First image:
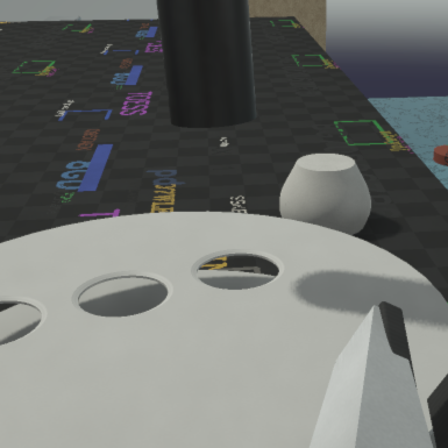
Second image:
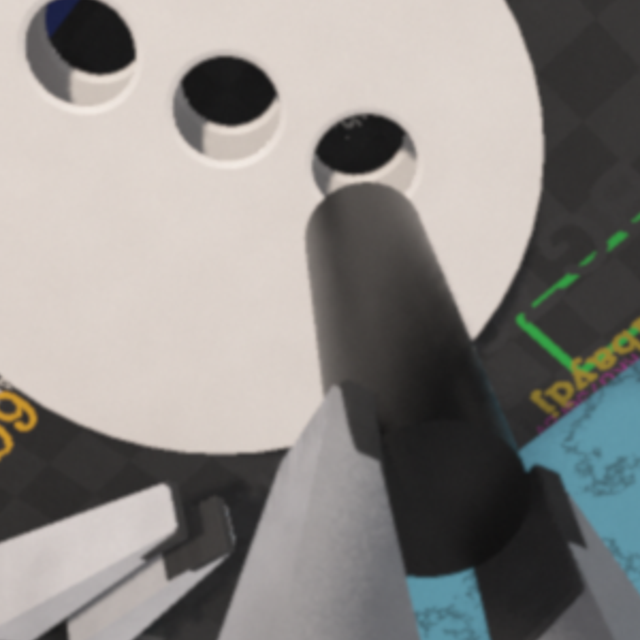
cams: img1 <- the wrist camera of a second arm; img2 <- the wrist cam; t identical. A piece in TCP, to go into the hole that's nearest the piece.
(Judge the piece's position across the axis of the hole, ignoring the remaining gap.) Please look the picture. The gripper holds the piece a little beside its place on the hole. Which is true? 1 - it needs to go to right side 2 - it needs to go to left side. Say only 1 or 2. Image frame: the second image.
1

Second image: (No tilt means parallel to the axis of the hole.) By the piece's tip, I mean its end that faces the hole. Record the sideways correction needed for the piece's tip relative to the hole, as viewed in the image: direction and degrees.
Right, 2°

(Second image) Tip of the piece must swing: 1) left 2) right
2

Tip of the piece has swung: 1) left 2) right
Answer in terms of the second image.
1

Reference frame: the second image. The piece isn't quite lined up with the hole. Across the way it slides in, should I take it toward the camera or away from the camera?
away

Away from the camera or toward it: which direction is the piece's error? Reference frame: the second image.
Toward the camera.

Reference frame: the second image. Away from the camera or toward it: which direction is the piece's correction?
Away from the camera.

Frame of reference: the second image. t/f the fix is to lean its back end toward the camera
false

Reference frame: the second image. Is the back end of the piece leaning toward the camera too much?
Yes

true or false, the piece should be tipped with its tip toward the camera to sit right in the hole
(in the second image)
true
